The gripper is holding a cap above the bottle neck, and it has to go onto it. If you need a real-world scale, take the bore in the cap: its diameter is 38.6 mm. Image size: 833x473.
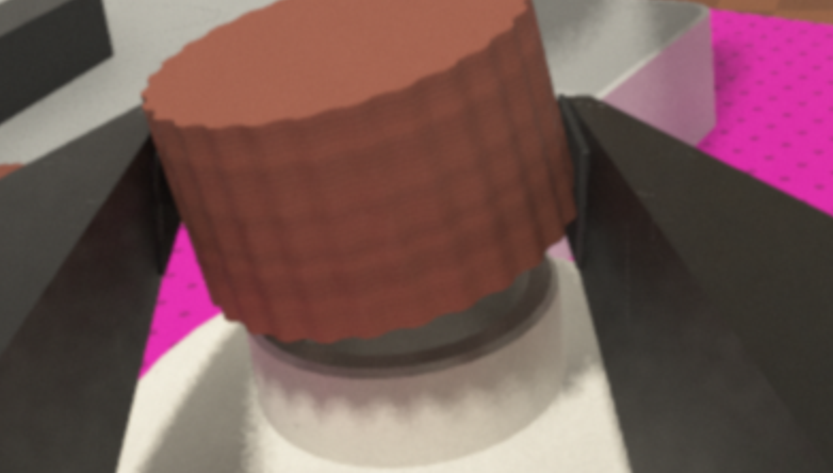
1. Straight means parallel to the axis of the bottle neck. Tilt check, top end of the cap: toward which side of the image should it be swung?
Right
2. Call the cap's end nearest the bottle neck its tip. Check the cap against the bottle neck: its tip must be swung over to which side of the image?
Left
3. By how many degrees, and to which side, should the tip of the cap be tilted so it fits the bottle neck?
8° to the left
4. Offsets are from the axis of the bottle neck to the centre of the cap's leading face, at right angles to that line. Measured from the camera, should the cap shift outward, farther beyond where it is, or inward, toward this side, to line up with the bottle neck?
Outward
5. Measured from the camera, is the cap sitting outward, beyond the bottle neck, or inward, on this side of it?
Inward
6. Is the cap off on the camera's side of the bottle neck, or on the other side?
the camera's side
